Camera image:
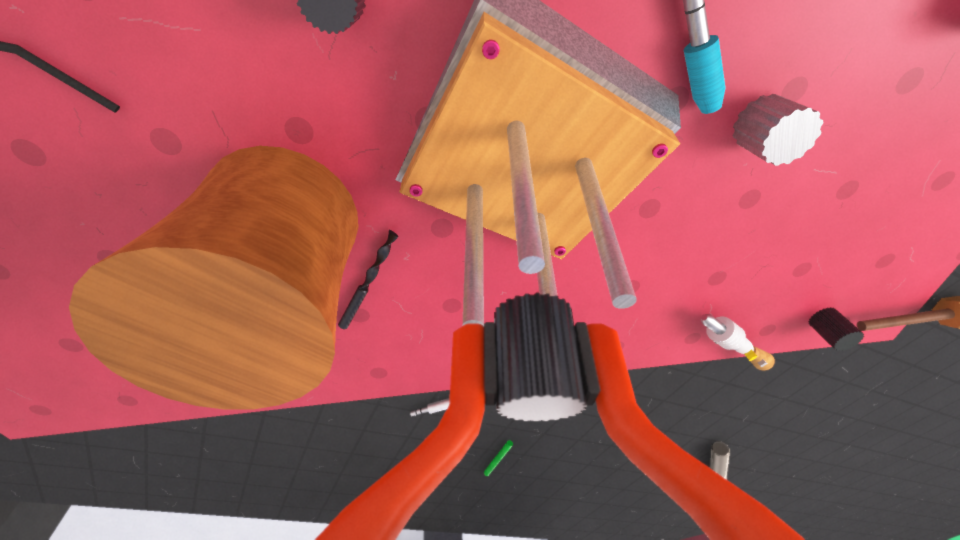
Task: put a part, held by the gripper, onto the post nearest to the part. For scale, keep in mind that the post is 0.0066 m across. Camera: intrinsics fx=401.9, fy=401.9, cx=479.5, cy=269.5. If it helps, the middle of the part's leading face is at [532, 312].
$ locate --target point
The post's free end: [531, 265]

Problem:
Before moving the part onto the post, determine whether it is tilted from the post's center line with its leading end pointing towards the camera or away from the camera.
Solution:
towards
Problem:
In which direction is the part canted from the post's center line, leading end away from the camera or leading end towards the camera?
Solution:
towards
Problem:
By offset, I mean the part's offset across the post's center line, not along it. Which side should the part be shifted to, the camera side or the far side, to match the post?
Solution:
The far side, 1.0 mm.
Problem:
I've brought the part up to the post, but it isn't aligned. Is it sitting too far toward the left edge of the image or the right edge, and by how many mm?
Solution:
The left edge, 1.1 mm
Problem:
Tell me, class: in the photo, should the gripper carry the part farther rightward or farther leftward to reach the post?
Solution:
It should carry it farther rightward.
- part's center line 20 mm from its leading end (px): [540, 401]
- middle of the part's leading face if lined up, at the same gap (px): [537, 314]
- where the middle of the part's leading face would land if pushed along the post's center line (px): [527, 263]
